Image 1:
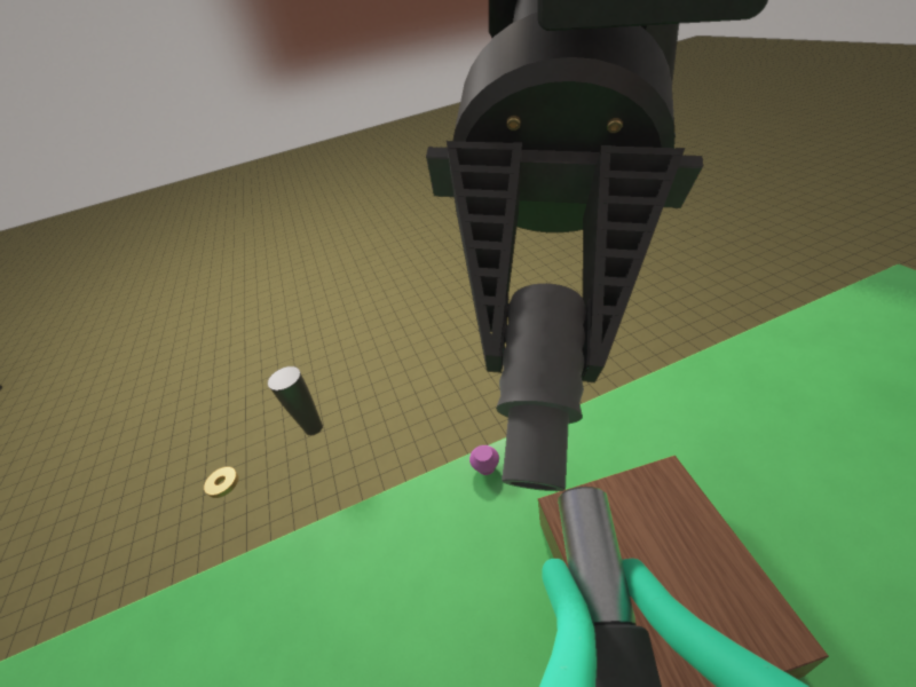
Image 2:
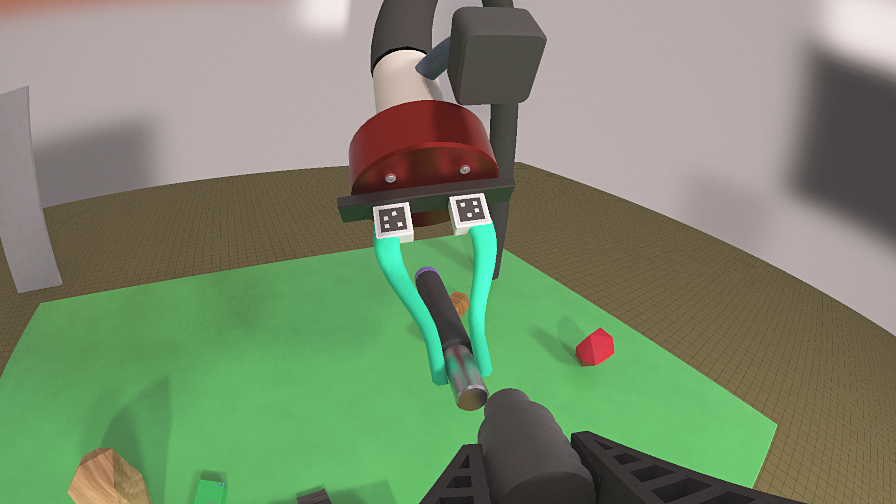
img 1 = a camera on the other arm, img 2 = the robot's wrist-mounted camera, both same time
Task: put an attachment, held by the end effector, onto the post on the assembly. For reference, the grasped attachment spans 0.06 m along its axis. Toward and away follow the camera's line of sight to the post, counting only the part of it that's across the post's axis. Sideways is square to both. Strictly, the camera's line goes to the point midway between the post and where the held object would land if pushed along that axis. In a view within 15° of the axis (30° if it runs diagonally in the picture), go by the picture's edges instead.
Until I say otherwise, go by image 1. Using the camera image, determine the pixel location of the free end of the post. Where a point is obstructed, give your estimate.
[581, 494]
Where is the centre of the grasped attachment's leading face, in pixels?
[533, 486]
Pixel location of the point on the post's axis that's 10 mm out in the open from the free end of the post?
[574, 460]
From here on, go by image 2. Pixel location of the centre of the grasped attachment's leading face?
[507, 409]
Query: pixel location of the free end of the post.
[473, 399]
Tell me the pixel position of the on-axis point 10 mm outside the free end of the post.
[480, 417]
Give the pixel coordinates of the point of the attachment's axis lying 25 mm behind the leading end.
[520, 441]
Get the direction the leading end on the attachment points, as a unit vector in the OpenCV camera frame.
[0.00, 0.00, 1.00]
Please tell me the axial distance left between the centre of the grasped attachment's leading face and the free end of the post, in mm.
4.5 mm
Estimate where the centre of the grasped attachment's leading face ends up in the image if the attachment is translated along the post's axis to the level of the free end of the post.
[504, 402]
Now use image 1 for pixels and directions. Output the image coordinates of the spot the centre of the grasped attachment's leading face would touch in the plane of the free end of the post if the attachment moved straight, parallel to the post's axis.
[535, 501]
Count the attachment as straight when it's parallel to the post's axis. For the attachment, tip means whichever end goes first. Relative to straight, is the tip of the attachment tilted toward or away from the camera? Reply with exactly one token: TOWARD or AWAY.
AWAY
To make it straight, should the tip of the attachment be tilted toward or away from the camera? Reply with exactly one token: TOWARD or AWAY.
TOWARD
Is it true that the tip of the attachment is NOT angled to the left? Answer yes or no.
no
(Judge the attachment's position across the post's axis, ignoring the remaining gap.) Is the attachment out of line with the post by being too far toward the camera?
No
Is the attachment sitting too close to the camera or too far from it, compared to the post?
Too far
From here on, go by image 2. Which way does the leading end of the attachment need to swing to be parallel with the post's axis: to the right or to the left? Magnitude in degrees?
left, 3°
